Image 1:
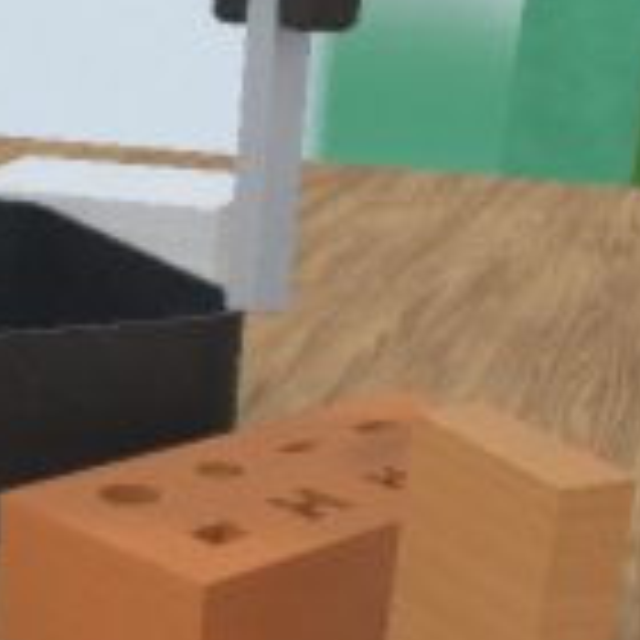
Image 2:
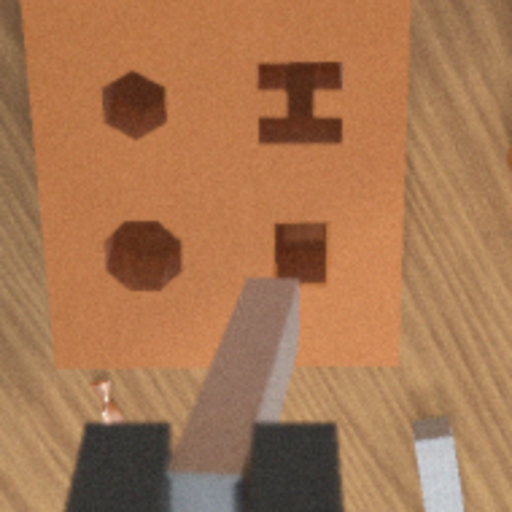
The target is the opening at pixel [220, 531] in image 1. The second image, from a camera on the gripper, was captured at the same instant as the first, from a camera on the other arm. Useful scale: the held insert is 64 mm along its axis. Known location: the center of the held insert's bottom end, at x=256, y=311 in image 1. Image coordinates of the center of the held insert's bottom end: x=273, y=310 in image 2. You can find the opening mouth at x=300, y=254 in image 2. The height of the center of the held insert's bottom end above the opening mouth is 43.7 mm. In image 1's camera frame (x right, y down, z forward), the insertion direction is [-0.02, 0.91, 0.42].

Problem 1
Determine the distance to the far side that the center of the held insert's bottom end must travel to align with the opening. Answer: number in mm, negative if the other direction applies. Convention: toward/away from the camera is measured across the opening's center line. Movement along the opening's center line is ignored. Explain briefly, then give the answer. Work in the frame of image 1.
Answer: Image 1: tip at x=256, y=311, opening at x=220, y=531
Image 2: tip at x=273, y=310, opening at x=300, y=254
Let g be the gap along the axis, d the offset away from image 1's camera, and s the offset to the right in image 1
s ≈ 4.0 mm
In image 1 it looks 44.9 mm out along the axis: 0.93 g + 0.36 d = 44.9
In image 2 it looks 8.0 mm out along the axis: 0.42 g - 0.69 d - 0.59 s = 8.0
Solving: g = 43.8 mm, d = 11.6 mm
Final answer: -11.6
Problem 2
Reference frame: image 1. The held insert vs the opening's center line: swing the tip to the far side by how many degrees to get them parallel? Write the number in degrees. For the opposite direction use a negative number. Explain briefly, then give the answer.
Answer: If it were straight, the held insert would be seen about 77° from end-on
It's seen about 86° from end-on
Its back end leans 86 - 77 = 9° to the far side, so its tip points to the near side
Final answer: 9
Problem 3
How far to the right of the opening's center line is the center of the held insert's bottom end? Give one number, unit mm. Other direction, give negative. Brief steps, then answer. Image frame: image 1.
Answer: Tip at x=256, y=311, opening at x=220, y=531
Gap along the axis ≈ 43.7 mm
Pushed straight in, it lands at x=240, y=513
Its miss has a component of 19.0 px right
Scale that way ≈ 4.76 px/mm
Offset = 19.0 / 4.76 = 4.0 mm
Final answer: 4.0
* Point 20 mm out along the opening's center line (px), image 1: x=227, y=439
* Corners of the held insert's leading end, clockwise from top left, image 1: x=229, y=310, x=260, y=309, x=283, y=312, x=252, y=313
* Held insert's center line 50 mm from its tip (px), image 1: x=277, y=50
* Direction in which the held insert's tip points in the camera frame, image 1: [-0.05, 0.96, 0.27]
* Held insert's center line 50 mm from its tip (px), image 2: x=222, y=462
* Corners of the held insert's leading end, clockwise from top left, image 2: x=251, y=280, x=295, y=281, x=294, y=340, x=251, y=338
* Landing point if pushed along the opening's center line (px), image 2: x=273, y=197
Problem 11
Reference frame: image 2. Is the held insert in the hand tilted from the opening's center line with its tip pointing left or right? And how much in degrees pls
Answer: Right, 6°
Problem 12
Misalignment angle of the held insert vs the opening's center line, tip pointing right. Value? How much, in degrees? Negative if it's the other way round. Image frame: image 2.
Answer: 6
